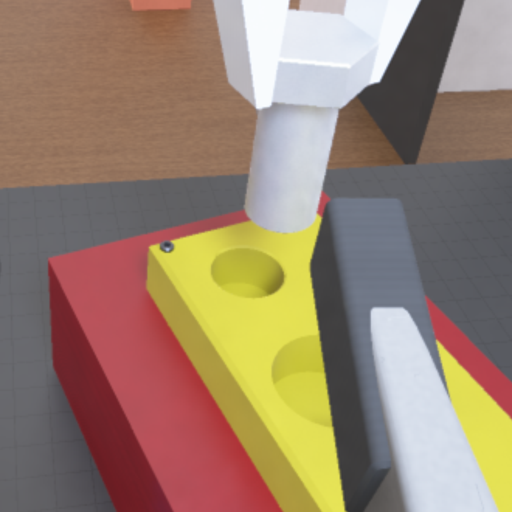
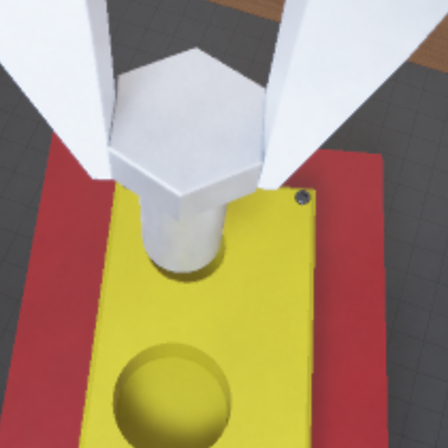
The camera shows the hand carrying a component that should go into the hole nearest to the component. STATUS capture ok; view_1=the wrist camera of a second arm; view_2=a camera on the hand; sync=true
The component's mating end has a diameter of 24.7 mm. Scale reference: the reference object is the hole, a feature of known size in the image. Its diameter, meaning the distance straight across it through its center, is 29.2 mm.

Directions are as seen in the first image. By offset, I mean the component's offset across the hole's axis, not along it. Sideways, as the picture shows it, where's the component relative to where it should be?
Too far right

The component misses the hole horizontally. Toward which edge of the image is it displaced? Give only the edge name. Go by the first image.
right

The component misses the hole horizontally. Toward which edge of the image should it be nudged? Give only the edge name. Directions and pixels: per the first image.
left

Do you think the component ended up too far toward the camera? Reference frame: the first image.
Yes

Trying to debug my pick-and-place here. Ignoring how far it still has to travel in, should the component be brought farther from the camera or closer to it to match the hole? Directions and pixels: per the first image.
Farther

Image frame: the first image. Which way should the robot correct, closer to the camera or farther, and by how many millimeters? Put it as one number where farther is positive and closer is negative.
+13 mm
